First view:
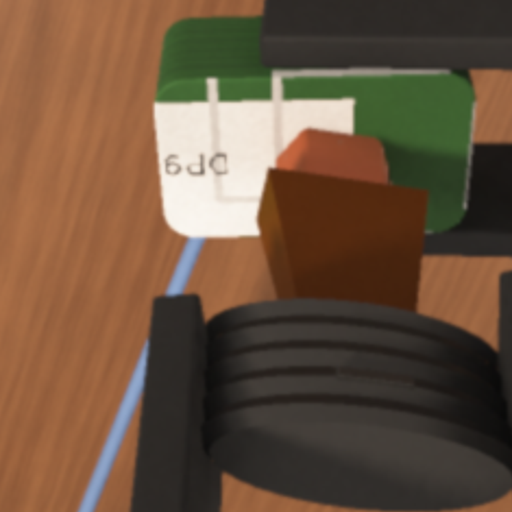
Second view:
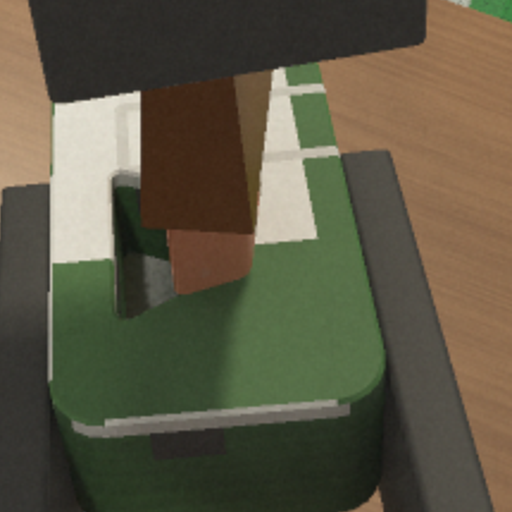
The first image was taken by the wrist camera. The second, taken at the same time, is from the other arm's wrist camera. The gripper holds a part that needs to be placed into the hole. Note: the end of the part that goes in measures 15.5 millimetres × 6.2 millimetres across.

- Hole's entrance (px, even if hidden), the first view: [338, 185]
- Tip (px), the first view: [336, 150]
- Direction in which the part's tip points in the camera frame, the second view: [0.12, 0.77, 0.62]
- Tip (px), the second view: [221, 227]
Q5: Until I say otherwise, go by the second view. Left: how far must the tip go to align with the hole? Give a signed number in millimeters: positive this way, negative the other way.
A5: 6.1
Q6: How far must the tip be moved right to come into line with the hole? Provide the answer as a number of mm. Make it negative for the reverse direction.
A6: -6.1
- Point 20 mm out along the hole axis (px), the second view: [126, 67]
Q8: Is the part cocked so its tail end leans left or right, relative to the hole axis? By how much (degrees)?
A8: 0 deg
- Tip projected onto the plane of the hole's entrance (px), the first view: [336, 149]
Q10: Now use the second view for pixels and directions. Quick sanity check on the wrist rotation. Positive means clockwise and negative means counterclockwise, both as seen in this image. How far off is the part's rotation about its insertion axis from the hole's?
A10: 12°
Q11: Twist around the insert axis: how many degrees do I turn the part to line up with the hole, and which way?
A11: 12°, counterclockwise
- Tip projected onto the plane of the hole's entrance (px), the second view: [221, 228]
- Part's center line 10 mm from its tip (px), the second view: [213, 146]
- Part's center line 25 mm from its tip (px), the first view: [347, 279]
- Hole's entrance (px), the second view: [151, 237]
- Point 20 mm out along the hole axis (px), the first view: [346, 287]
